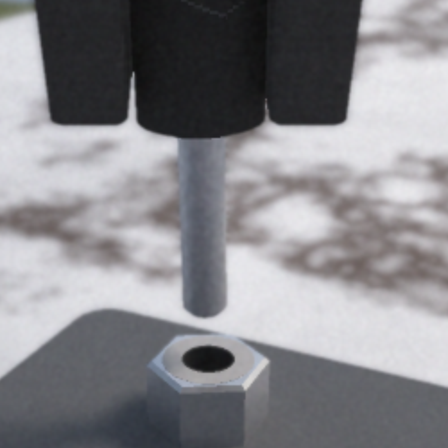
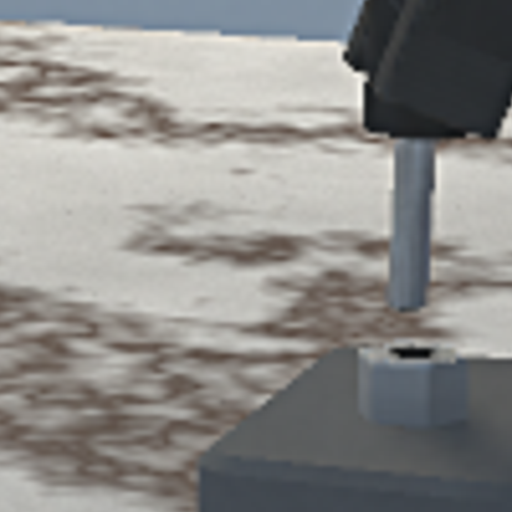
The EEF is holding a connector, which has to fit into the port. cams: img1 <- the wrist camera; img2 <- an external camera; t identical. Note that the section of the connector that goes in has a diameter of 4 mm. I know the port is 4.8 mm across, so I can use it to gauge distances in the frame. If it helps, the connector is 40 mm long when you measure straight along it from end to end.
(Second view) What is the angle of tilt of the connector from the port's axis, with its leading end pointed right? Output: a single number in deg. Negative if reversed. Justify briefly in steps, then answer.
Leading end at (406, 309)
10 mm back along its center line: (412, 209)
If it were straight, that would be at (408, 208)
The difference has a component of 3.6 px right
At about 10.27 px/mm, that's 3.6 / 10.27 = 0.4 mm
Its back end leans asin(0.4 / 10) = 2° that way, so its leading end points left
Answer: -2
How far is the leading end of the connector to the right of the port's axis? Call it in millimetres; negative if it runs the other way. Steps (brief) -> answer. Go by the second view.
Leading end at (406, 309), port at (413, 353)
Gap along the axis ≈ 4.5 mm
Pushed straight in, it lands at (406, 353)
Its miss has a component of 7.2 px left
Scale that way ≈ 10.22 px/mm
Offset = 7.2 / 10.22 = 0.7 mm
Answer: -0.7
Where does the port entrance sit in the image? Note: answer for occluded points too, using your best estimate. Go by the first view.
(208, 359)
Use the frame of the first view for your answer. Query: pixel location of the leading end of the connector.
(205, 310)
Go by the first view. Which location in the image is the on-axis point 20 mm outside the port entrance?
(209, 147)
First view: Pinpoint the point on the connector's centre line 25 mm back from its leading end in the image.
(198, 31)
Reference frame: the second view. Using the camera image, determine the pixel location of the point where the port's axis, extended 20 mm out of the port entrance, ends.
(417, 152)
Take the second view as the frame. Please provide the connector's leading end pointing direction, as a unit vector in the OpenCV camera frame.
[-0.04, 0.99, 0.14]
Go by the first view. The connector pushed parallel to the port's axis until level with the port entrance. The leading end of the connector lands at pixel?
(205, 354)
